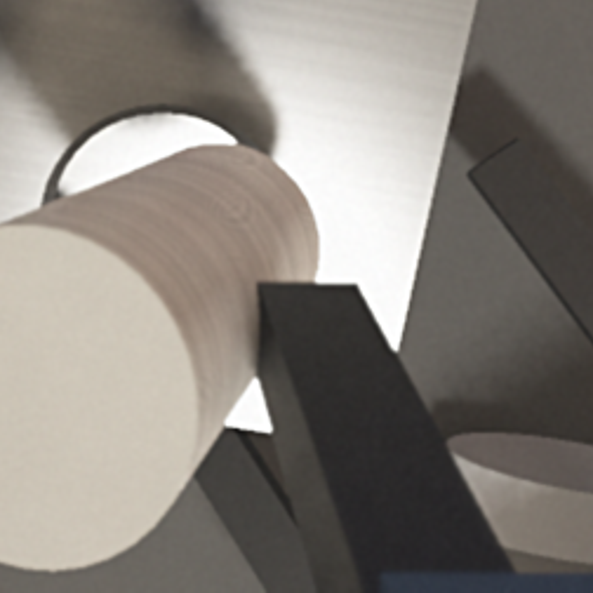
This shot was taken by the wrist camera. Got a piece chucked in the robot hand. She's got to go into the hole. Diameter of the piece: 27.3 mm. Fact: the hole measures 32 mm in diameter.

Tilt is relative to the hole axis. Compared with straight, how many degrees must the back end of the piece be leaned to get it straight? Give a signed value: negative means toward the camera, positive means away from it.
+14°
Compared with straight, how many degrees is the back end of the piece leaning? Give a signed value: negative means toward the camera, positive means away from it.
-14°
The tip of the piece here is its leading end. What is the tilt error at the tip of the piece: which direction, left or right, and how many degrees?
Right, 15°
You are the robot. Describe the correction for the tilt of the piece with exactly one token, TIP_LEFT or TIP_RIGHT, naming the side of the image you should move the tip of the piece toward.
TIP_LEFT
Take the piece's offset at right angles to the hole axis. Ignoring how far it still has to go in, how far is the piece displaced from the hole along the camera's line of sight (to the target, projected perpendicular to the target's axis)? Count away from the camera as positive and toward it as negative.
-1.2 mm
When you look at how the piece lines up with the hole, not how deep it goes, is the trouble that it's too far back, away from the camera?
No
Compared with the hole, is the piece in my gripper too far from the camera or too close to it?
It's too close to the camera.
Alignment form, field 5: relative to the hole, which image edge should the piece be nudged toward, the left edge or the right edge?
Left edge
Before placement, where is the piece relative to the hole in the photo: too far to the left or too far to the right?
It's too far to the right.
